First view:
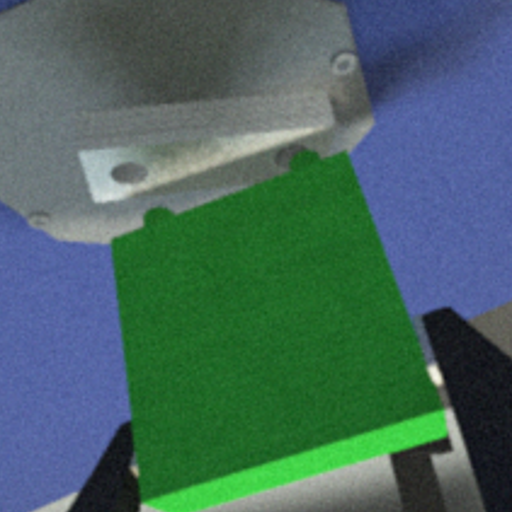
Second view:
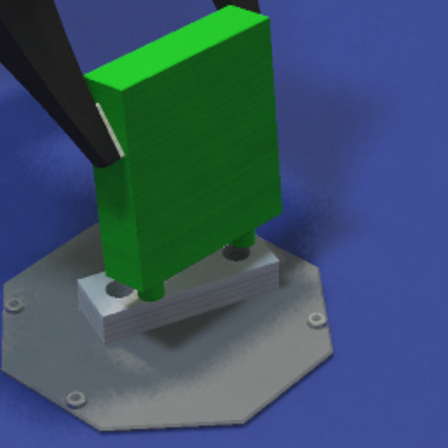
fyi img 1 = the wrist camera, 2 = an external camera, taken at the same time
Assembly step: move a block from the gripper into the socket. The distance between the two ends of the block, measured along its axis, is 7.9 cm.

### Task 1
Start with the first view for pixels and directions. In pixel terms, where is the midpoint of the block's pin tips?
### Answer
[230, 188]
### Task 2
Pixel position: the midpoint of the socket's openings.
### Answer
[212, 165]
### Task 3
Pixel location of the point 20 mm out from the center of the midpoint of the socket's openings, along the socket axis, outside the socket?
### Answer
[225, 231]
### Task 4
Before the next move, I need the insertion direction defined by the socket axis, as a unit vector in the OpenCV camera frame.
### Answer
[-0.20, -0.92, 0.33]
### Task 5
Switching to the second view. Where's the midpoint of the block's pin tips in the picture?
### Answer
[198, 269]
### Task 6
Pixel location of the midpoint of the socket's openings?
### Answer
[178, 270]
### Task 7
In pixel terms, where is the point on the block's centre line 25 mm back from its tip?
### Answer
[192, 201]
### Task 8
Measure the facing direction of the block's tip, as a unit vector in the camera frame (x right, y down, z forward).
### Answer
[0.09, 0.87, 0.49]
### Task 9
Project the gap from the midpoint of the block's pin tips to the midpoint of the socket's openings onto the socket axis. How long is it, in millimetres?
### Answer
3.5 mm
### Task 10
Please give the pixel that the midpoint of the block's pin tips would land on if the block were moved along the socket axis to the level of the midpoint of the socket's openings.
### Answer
[198, 277]
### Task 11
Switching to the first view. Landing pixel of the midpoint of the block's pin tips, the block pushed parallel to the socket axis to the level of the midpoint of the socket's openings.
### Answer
[227, 177]
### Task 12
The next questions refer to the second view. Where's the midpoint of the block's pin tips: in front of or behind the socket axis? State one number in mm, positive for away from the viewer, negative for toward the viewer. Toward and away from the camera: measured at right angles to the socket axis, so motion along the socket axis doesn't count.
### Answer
-4.0
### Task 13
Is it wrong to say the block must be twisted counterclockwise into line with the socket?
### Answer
Yes
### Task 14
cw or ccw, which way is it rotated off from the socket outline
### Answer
ccw
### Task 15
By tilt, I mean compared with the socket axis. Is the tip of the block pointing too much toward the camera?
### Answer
Yes
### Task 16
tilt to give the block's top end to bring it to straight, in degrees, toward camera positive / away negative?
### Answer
+8°
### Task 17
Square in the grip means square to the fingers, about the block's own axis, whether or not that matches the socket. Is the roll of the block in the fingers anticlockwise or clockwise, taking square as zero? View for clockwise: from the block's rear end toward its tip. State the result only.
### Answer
clockwise
